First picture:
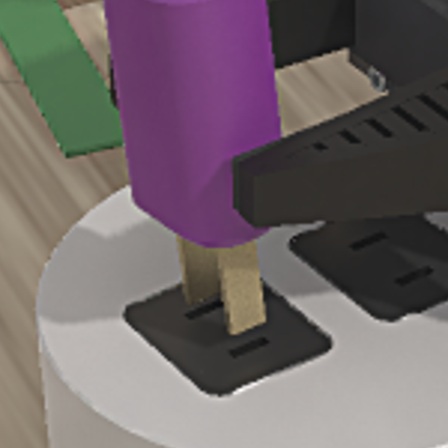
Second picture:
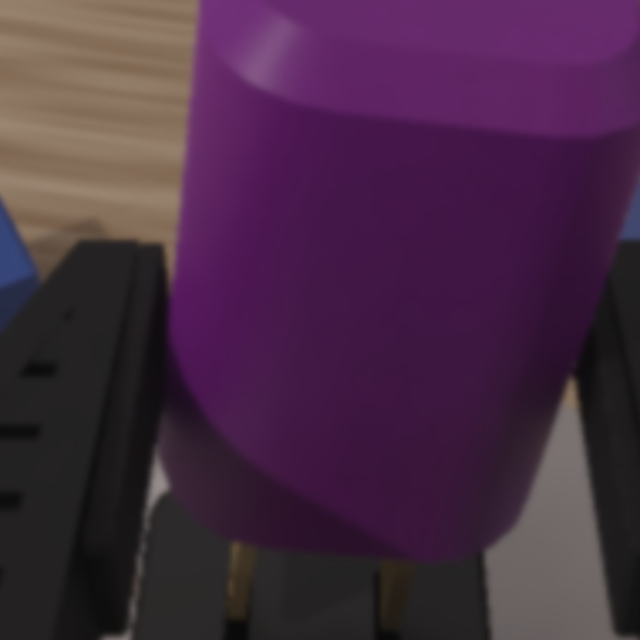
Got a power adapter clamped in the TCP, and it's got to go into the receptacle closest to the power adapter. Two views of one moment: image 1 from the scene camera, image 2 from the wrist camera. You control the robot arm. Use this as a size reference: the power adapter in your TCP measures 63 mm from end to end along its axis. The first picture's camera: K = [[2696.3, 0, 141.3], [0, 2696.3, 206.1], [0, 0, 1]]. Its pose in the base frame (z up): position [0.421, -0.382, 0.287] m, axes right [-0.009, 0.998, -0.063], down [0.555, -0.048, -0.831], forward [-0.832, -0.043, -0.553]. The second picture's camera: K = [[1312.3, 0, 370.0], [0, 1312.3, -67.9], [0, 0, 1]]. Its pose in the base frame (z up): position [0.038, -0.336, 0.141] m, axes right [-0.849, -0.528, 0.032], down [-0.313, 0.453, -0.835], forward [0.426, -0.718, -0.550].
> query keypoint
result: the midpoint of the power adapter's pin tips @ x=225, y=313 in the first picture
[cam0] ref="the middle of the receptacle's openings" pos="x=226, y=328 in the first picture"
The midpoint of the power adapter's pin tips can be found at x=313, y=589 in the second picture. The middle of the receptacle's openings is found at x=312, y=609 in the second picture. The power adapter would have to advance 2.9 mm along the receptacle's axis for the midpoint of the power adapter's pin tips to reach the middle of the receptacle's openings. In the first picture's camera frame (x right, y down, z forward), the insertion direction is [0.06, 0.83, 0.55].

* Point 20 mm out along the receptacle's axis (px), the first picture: x=220, y=225
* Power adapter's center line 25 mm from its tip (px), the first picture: x=206, y=176
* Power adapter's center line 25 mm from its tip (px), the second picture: x=354, y=399
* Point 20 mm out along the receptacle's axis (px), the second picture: x=314, y=466
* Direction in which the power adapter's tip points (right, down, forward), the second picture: [-0.15, 0.83, 0.54]
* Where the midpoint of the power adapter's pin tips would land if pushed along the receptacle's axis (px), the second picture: x=313, y=609
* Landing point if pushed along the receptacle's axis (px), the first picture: x=226, y=328

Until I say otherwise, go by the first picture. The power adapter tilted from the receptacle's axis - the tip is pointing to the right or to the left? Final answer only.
Right

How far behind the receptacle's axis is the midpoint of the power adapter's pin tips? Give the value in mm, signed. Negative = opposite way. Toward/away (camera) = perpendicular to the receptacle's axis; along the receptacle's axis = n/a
0

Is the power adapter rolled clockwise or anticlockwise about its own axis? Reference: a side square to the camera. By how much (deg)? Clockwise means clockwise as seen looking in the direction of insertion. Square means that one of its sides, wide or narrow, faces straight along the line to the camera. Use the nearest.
28.5 deg anticlockwise

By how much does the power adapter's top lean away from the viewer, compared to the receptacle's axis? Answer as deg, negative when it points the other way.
+5.3

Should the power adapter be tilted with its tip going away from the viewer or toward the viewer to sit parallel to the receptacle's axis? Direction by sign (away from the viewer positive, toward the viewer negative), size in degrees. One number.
+5.3
